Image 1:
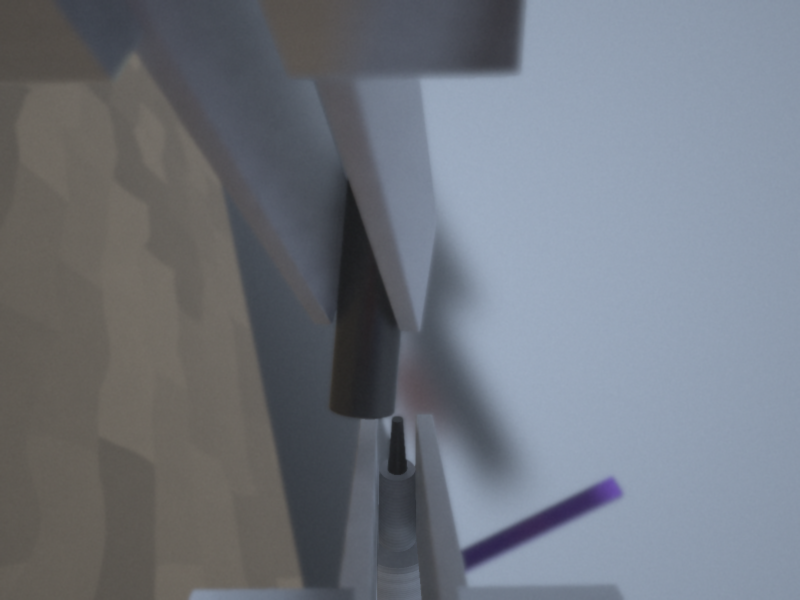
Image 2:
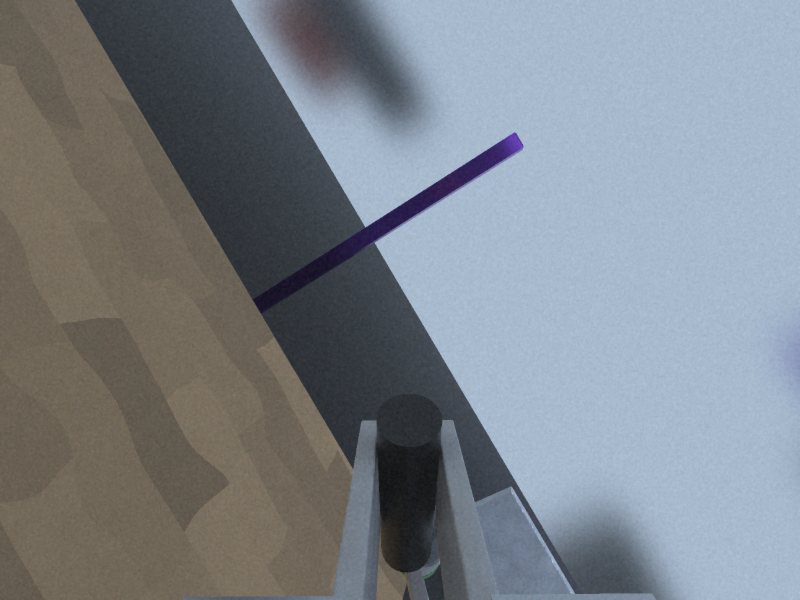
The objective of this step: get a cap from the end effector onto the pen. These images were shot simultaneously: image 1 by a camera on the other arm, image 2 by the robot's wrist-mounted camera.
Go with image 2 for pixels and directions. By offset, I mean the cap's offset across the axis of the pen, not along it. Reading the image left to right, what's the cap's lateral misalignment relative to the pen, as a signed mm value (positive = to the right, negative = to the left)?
-4.1 mm

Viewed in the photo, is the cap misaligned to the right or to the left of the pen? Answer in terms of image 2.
Left

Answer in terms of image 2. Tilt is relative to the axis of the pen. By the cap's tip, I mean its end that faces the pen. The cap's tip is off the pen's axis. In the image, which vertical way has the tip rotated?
Down

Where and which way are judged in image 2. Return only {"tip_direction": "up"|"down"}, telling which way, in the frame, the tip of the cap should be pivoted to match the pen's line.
{"tip_direction": "up"}

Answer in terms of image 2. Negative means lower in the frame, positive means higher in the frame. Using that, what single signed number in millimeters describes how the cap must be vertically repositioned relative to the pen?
+5.9 mm

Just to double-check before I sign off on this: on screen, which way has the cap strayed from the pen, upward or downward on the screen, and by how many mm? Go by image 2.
Downward, 5.9 mm
